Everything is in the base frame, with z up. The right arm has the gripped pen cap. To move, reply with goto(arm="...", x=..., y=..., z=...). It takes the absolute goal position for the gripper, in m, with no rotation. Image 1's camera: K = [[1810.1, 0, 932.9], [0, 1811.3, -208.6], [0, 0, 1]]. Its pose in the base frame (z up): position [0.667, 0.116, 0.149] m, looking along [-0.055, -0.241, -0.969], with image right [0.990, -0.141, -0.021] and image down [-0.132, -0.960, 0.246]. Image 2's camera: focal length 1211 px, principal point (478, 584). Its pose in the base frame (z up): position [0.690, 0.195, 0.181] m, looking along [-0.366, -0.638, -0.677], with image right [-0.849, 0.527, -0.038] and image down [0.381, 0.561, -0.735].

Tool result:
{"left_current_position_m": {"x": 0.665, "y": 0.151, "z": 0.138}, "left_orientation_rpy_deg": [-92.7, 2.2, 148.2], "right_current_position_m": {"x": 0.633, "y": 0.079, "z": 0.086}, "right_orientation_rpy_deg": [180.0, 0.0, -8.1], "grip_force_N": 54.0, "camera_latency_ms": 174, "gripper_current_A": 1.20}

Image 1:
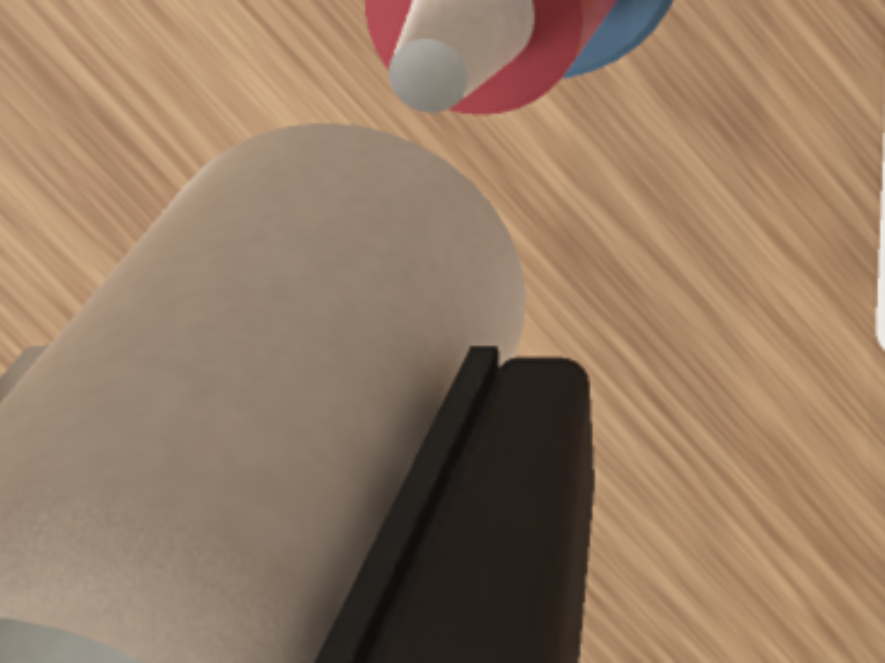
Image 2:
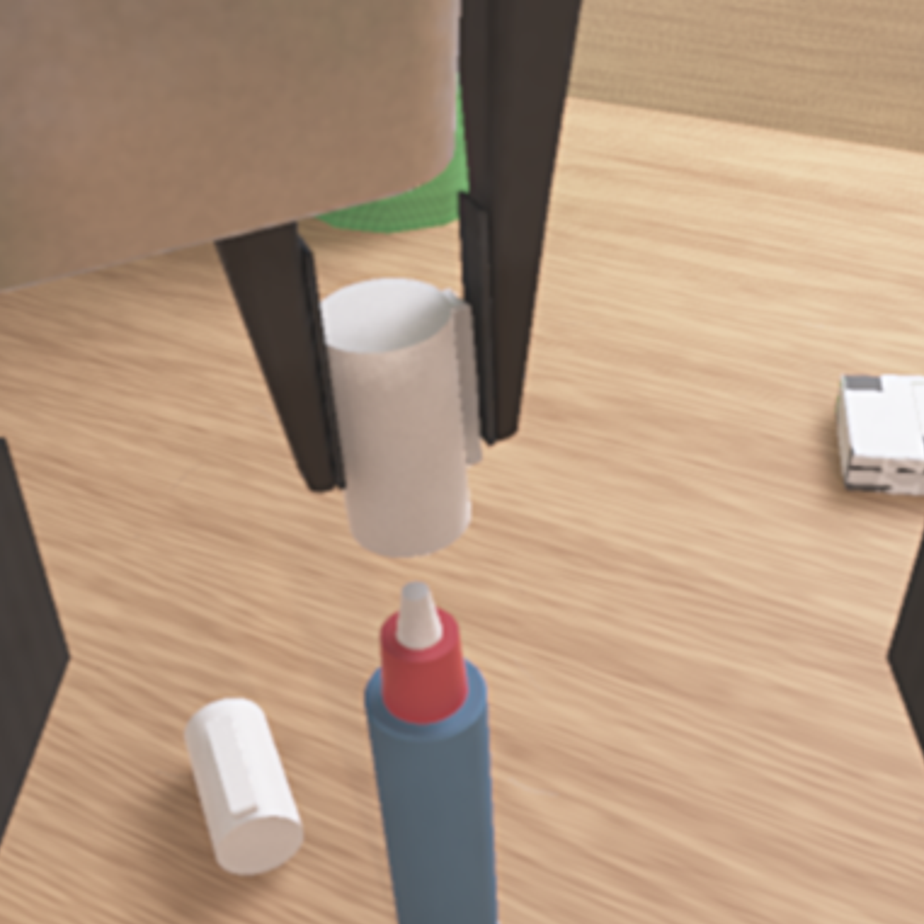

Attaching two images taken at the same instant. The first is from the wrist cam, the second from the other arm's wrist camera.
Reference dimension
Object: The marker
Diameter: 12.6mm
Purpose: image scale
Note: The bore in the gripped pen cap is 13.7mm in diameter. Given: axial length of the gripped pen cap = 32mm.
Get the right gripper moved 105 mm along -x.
goto(arm="right", x=0.528, y=0.079, z=0.086)

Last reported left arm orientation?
[-92.7, 2.2, 148.2]
